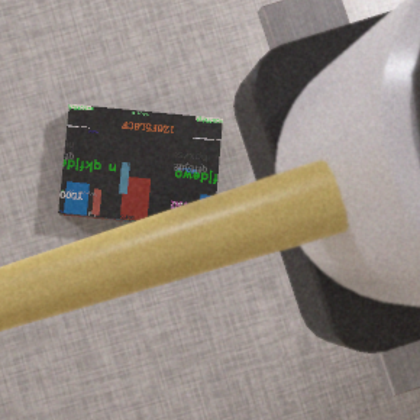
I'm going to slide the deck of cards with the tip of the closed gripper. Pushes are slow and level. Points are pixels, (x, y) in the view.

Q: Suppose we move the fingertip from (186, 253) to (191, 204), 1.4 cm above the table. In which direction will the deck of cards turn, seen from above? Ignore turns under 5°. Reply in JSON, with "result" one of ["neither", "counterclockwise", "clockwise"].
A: {"result": "counterclockwise"}
